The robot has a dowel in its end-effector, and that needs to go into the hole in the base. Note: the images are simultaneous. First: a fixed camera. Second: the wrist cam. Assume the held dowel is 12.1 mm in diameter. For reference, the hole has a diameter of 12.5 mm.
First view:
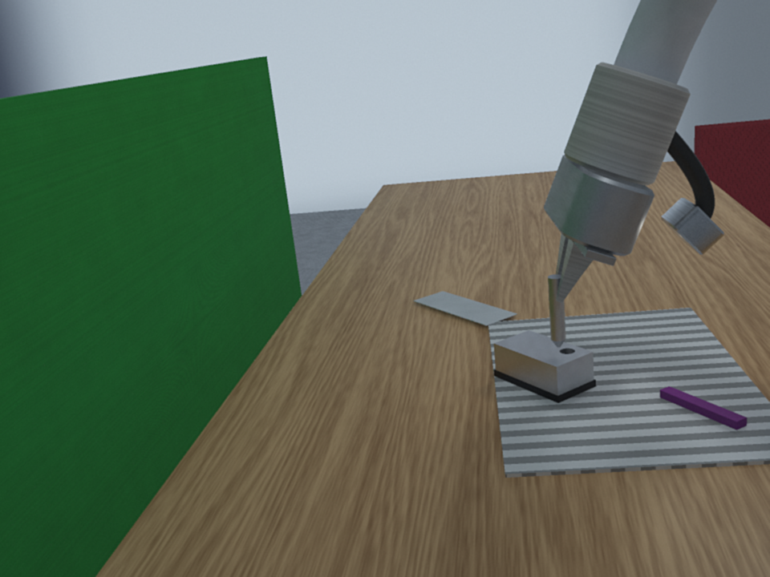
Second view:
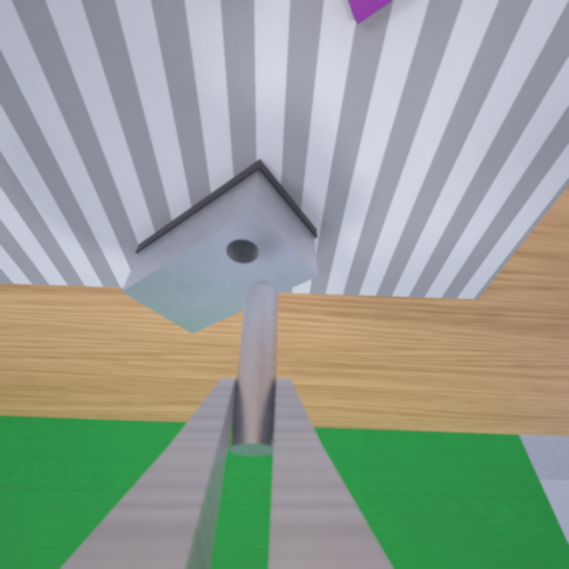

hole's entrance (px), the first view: (567, 351)
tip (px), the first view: (558, 346)
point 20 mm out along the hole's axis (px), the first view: (566, 328)
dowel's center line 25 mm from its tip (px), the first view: (557, 317)
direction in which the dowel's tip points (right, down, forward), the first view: [0.11, 0.95, 0.31]
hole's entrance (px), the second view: (242, 251)
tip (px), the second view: (262, 280)
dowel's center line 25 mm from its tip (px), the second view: (259, 336)
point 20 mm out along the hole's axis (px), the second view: (237, 292)
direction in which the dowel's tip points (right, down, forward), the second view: [0.00, -0.75, 0.66]
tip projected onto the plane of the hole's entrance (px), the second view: (263, 266)
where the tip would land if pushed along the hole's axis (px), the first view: (559, 355)
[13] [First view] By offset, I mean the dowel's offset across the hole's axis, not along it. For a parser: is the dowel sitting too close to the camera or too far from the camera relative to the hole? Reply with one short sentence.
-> It is too close to the camera.
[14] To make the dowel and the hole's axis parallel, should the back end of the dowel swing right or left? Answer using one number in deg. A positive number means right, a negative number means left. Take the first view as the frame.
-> 0.0
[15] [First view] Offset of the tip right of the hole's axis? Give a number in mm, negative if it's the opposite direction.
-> -6.7
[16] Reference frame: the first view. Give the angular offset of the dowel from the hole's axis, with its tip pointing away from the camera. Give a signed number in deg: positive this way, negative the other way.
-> 0.0
